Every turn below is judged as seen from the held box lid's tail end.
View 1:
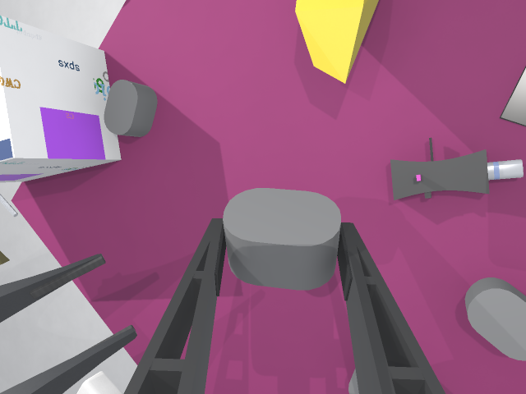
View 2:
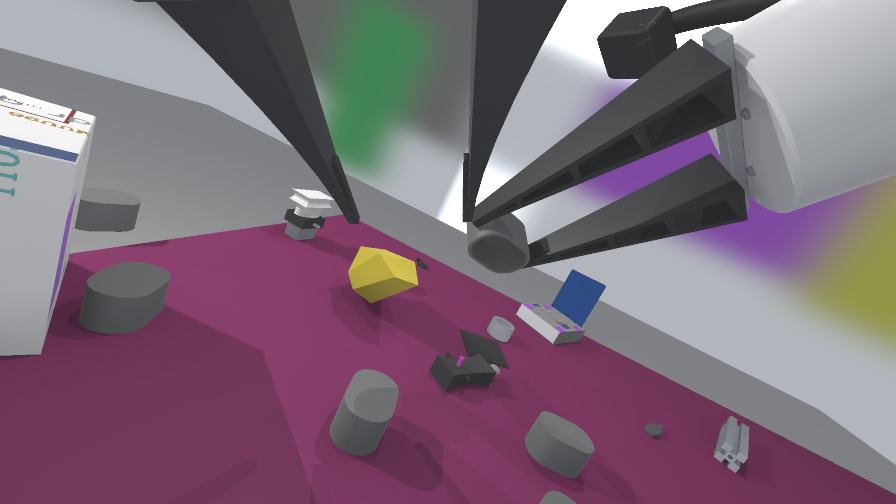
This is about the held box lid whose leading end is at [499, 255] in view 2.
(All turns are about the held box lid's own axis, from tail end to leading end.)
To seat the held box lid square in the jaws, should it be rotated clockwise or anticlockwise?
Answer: Anticlockwise
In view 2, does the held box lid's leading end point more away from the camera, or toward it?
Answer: Toward
